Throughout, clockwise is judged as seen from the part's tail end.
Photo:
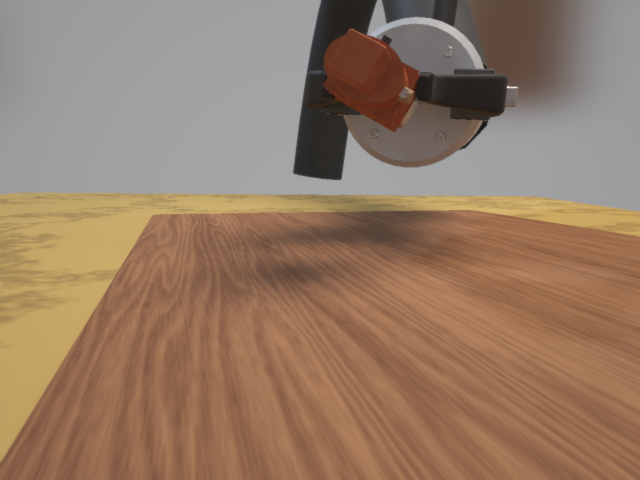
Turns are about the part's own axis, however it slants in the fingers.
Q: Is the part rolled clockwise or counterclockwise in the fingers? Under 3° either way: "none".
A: Counterclockwise
